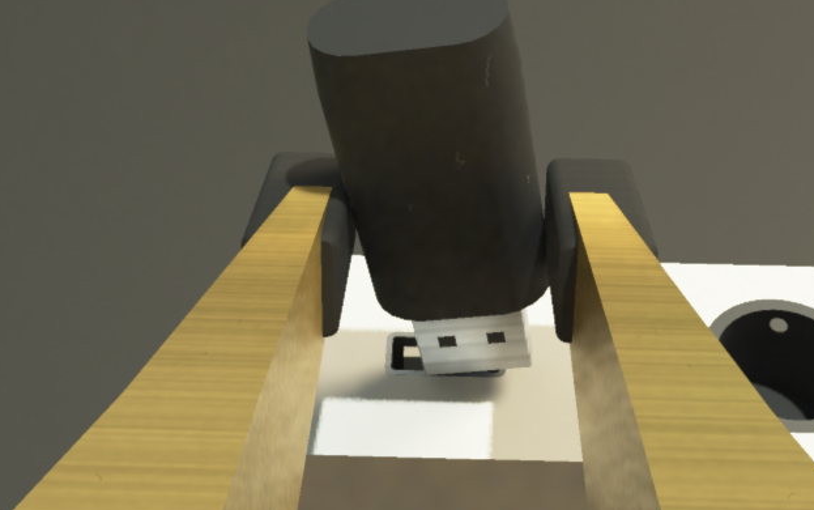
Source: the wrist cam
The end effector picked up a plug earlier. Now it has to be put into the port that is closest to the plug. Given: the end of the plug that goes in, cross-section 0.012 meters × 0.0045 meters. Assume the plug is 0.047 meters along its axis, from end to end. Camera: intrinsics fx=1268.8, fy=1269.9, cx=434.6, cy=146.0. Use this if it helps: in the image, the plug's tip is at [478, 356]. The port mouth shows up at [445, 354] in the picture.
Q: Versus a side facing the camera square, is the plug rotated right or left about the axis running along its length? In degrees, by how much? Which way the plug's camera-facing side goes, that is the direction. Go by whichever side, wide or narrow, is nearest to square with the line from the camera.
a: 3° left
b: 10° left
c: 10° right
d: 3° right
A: b

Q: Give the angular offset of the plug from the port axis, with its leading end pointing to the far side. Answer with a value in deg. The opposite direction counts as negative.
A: 0

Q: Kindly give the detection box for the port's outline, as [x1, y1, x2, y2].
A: [390, 336, 500, 372]

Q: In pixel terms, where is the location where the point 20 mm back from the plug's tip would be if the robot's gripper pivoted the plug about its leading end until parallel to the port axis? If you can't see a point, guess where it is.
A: [484, 232]

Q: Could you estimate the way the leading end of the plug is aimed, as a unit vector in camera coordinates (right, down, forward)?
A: [0.16, 0.74, 0.66]

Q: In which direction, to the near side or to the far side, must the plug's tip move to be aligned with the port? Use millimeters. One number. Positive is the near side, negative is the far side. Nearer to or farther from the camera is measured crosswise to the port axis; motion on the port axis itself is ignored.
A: -2

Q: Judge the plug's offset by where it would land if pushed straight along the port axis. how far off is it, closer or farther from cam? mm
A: closer, 2 mm

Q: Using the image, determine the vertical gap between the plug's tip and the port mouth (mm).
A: 2

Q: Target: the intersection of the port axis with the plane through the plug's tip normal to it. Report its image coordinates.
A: [445, 343]

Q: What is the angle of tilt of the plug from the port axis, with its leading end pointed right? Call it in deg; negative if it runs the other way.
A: 10

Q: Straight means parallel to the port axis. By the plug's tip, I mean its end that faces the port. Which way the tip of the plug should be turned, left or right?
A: It should be turned to the left.
